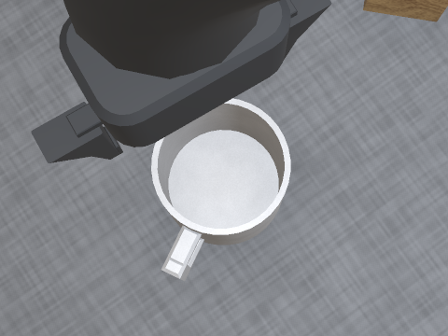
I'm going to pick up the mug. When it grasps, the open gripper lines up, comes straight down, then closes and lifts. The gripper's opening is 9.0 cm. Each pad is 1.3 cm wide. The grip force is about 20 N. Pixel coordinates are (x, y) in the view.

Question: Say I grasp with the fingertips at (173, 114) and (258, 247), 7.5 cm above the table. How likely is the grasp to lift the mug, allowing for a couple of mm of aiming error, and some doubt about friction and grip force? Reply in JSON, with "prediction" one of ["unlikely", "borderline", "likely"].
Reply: {"prediction": "borderline"}
